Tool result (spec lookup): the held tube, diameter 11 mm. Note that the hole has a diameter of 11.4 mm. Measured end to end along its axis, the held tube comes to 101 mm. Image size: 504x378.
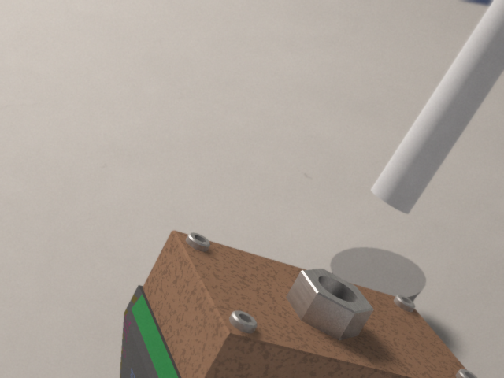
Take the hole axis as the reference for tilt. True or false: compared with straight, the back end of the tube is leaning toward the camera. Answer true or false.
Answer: false
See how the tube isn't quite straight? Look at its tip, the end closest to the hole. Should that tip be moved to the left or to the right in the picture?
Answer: Right
